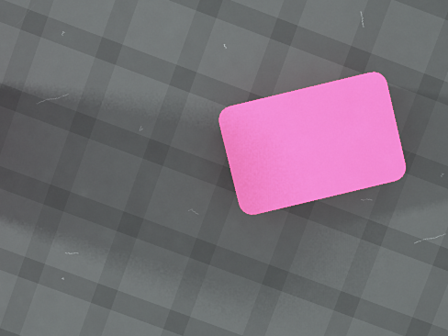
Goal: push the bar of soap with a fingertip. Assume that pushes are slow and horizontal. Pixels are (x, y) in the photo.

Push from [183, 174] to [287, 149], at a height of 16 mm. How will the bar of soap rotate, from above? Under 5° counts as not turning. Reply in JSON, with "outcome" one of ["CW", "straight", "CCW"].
{"outcome": "straight"}
